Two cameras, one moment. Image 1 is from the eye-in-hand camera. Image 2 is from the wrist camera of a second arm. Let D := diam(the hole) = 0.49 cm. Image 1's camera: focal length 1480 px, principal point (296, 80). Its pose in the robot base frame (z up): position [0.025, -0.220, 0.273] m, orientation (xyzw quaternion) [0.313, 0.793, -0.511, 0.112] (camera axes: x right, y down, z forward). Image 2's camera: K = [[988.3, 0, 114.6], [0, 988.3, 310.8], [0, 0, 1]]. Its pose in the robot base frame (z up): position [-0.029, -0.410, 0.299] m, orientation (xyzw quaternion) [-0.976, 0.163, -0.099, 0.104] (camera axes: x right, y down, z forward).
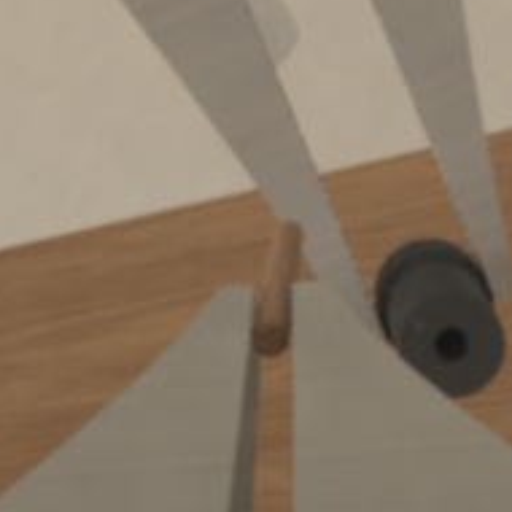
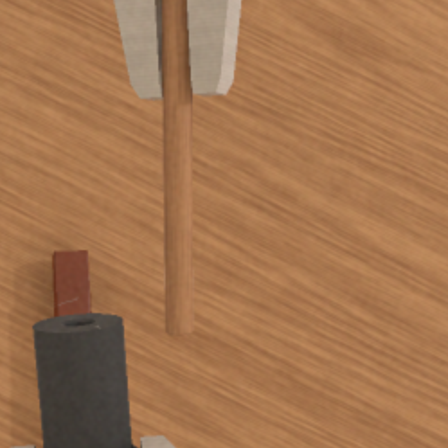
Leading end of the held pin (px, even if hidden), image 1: (289, 234)
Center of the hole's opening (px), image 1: (452, 345)
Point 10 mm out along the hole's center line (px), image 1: (460, 364)
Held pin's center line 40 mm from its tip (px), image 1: (274, 315)
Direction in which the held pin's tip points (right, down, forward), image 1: [0.04, -0.12, 0.99]
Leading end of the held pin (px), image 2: (178, 334)
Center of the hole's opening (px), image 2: (77, 322)
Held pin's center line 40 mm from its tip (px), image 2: (176, 42)
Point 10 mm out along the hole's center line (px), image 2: (73, 262)
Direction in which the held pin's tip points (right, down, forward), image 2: [0.02, 0.99, 0.16]
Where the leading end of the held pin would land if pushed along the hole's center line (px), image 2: (179, 347)
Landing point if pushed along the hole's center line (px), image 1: (289, 232)

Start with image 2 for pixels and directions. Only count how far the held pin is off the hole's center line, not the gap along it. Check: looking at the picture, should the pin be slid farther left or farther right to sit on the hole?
Farther left

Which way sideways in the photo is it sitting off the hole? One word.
right

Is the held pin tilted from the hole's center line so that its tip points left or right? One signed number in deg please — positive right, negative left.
-3

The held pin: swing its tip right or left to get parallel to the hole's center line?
Right

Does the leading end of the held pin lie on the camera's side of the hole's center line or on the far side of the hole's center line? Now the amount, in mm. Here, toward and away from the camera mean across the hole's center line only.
Camera's side, 23.0 mm

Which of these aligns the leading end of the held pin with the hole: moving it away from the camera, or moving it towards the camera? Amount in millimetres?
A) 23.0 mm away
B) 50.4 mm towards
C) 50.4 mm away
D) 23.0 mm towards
A

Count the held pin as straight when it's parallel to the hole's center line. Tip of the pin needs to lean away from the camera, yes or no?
Yes

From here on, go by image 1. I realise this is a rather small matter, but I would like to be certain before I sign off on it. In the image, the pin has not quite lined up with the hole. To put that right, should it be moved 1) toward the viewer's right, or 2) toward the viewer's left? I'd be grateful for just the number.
1

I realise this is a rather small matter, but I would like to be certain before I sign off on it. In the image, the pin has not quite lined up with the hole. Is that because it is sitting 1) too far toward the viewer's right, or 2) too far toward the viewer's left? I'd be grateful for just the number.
2
